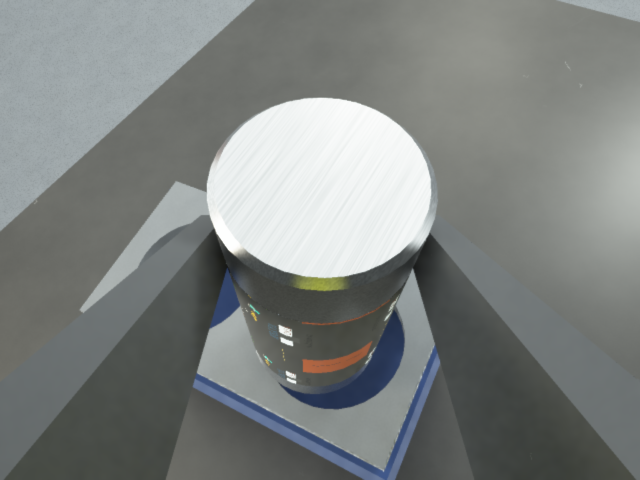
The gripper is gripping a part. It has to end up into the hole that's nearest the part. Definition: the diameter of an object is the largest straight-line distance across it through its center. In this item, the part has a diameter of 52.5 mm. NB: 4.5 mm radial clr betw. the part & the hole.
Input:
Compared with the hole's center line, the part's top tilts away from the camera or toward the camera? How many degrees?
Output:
5° toward
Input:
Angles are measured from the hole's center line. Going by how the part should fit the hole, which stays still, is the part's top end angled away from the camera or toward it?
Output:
The top end is angled 5 degrees toward the camera.
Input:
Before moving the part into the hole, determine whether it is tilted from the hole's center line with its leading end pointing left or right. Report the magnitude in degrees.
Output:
8° left
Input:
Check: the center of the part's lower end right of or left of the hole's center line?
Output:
left
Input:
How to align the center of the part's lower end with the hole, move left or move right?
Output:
right
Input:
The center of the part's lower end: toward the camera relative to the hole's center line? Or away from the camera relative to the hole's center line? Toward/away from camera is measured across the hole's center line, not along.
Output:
away
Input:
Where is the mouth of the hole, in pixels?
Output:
(333, 336)
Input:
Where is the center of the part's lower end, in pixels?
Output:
(314, 332)
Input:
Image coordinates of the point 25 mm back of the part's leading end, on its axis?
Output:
(315, 313)
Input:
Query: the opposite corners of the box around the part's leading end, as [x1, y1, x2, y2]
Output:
[259, 281, 370, 389]
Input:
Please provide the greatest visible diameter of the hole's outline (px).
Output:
140
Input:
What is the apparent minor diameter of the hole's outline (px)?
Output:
134
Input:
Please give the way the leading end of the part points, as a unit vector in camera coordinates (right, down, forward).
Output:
[-0.03, 0.47, 0.88]
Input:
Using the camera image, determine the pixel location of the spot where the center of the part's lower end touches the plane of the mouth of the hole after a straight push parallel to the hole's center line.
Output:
(316, 335)
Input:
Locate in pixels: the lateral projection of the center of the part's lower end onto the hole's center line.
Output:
(332, 333)
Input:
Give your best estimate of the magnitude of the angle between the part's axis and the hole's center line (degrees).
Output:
10
